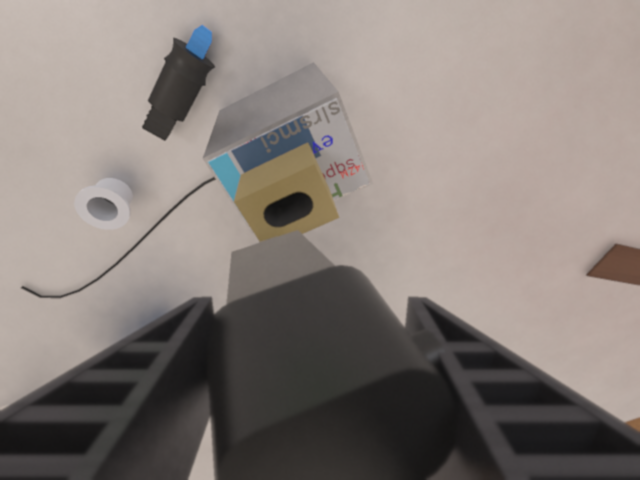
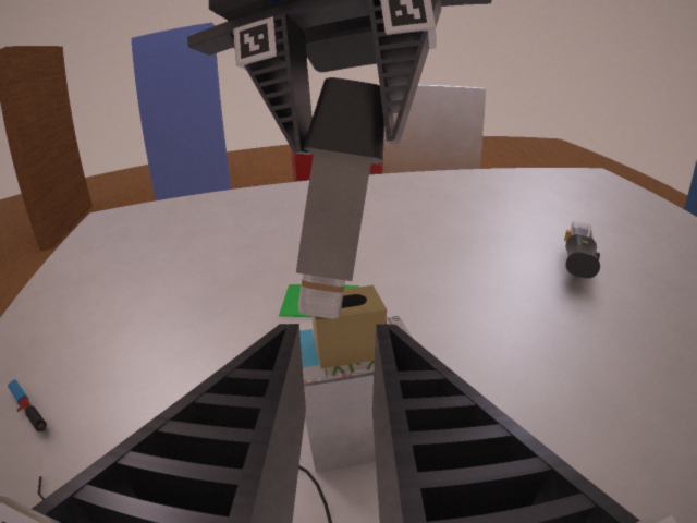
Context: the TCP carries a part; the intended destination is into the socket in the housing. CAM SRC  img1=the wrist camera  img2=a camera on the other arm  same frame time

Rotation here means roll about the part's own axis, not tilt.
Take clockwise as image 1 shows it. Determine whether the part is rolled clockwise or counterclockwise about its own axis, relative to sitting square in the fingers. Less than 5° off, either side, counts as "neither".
Counterclockwise
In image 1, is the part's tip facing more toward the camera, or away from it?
Away
